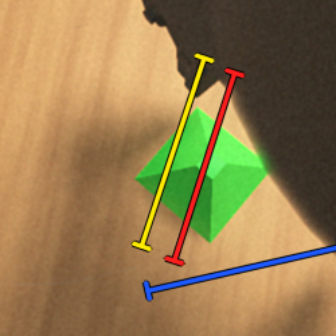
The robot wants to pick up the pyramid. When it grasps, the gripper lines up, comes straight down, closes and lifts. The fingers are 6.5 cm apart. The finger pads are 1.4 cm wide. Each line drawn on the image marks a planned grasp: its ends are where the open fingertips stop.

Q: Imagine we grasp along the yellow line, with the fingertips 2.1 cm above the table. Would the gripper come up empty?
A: Yes.
